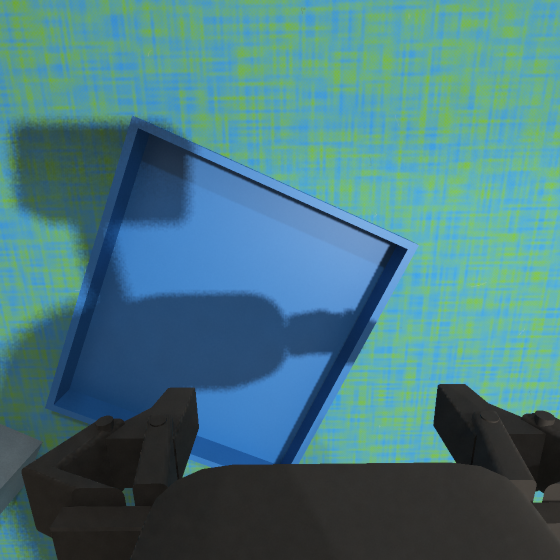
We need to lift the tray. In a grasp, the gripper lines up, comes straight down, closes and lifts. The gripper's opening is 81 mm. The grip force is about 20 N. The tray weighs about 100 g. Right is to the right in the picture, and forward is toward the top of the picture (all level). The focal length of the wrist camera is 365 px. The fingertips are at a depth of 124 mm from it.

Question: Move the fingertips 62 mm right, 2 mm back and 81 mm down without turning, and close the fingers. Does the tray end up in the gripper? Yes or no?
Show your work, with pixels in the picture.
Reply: Open fingertips: (341, 322) and (488, 320)
Their height above the table: 9 mm
Way in: clear.
The fingers overlap it by 10 mm from their tips.
Width at the pads: 12 mm
Once gripped, the pads press on it head-on.
Weight: about 100 g
Center of mass: (223, 322), 79 mm horizontally from the middle of where it's gripped
The pads can hold that.
Answer: Yes
